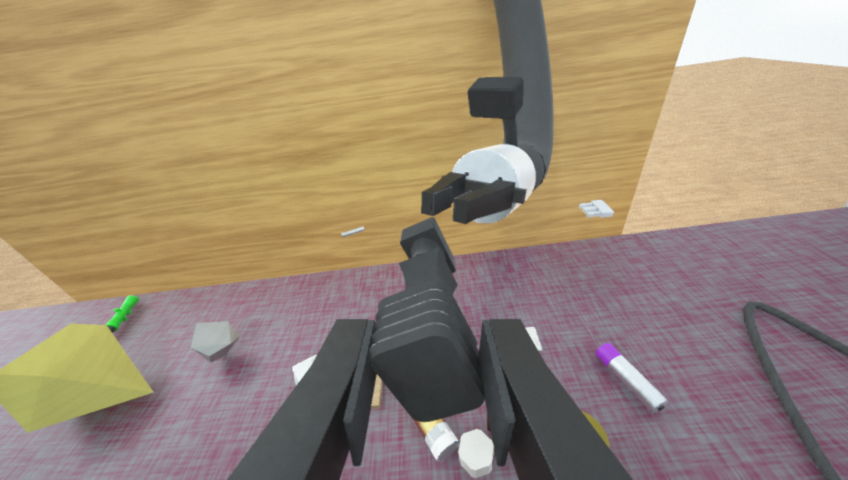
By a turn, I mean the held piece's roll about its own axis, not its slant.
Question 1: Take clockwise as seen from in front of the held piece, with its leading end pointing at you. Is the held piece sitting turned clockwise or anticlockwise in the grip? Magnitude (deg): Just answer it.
clockwise, 25 deg
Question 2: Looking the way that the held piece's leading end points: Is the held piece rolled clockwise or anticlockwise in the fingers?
anticlockwise
